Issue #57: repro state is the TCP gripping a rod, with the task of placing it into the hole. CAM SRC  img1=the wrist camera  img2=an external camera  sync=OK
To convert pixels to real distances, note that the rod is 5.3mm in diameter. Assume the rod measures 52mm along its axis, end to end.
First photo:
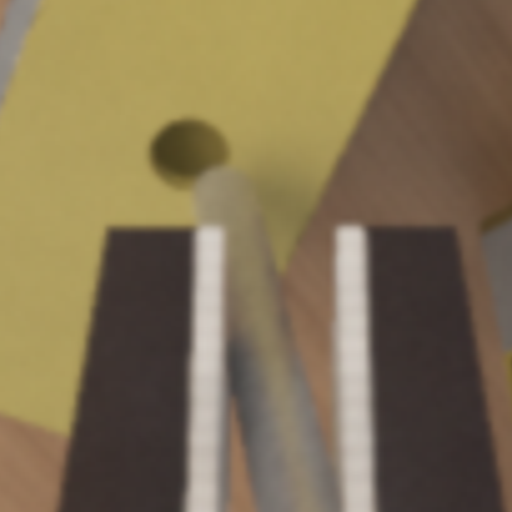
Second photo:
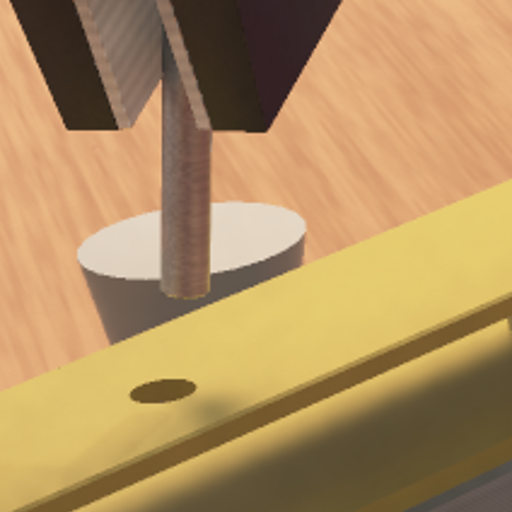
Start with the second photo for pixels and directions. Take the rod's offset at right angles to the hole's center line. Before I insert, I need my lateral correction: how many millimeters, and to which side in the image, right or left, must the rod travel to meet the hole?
3.8 mm, left

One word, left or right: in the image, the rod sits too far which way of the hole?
right

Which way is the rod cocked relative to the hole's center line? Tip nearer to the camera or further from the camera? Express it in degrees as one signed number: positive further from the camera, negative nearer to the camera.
1

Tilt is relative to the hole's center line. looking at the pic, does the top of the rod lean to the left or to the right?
right

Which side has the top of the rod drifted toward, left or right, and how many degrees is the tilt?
Right, 8°
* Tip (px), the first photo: [223, 194]
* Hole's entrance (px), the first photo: [189, 155]
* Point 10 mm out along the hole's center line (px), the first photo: [184, 209]
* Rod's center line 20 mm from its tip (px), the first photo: [251, 311]
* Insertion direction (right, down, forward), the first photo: [0.00, -0.53, 0.84]
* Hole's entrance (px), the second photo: [162, 391]
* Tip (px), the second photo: [185, 291]
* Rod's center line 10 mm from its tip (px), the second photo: [186, 201]
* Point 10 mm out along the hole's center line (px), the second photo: [150, 303]
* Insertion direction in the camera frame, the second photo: [0.13, 0.90, 0.41]
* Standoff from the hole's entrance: 10.8 mm
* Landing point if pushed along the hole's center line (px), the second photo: [198, 386]
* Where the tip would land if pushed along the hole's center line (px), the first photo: [226, 136]
